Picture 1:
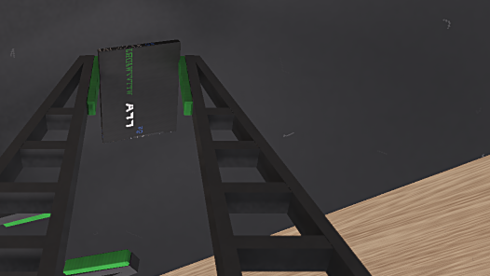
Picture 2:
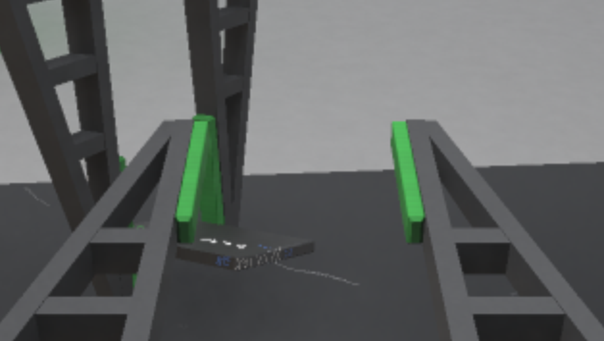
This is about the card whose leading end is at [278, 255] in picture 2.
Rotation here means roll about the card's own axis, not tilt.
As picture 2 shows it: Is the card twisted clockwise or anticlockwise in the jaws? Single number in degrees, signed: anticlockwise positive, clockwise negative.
-15
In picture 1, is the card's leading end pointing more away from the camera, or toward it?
away
